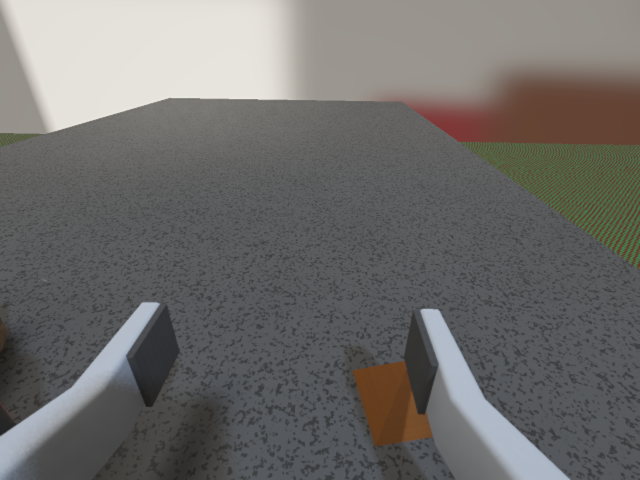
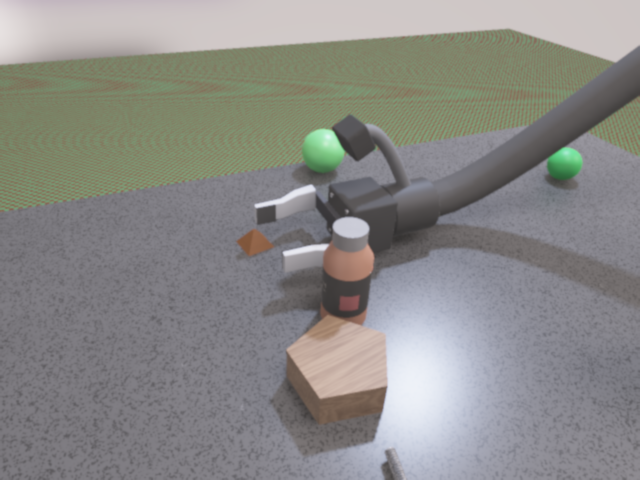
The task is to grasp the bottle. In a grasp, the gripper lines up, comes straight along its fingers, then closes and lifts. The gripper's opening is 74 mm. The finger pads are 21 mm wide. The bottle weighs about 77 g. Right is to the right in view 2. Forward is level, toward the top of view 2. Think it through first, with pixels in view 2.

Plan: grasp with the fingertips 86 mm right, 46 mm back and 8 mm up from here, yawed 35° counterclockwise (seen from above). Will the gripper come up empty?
Open fingertips: (325, 248) and (400, 278)
Their height above the table: 44 mm
Way in: clear.
Between the pads: nothing. They close 2 mm short of it.
Answer: Yes.
